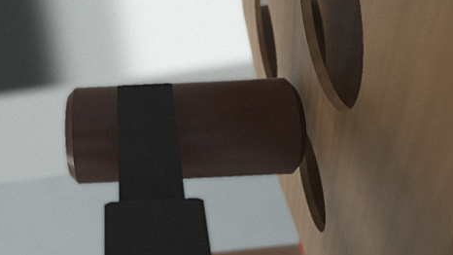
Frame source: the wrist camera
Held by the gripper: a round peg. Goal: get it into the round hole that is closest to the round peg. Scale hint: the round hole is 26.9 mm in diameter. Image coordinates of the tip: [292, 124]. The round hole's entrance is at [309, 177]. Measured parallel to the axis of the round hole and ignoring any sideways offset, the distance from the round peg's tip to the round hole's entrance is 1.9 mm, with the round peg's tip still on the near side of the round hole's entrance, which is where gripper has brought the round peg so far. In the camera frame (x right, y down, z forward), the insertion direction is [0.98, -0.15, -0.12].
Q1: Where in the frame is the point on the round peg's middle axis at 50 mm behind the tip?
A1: [104, 133]
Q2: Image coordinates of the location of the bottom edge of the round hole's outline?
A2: [320, 231]
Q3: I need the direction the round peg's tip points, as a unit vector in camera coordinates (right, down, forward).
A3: [1.00, -0.05, 0.01]
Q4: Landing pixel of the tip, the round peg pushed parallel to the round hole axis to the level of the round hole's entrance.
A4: [299, 123]
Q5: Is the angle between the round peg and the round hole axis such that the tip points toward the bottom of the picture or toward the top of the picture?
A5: Down
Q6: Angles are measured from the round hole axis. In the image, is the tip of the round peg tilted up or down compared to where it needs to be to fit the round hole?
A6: down
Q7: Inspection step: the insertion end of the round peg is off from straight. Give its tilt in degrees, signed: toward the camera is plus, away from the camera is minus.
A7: -8°
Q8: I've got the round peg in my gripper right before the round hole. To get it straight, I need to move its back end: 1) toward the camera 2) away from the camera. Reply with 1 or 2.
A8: 2
